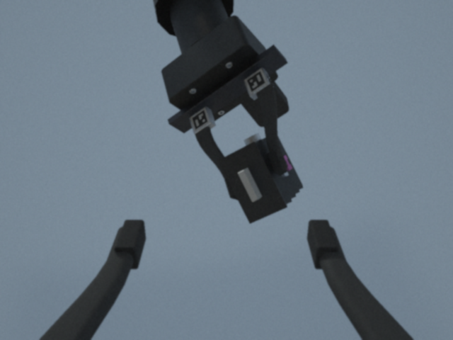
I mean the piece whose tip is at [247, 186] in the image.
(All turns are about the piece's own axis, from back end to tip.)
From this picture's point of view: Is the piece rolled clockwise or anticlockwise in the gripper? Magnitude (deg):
4° clockwise
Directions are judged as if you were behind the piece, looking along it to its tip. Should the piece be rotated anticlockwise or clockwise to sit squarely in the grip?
clockwise
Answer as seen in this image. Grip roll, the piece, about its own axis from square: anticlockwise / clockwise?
clockwise
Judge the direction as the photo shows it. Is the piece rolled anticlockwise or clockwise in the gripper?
clockwise
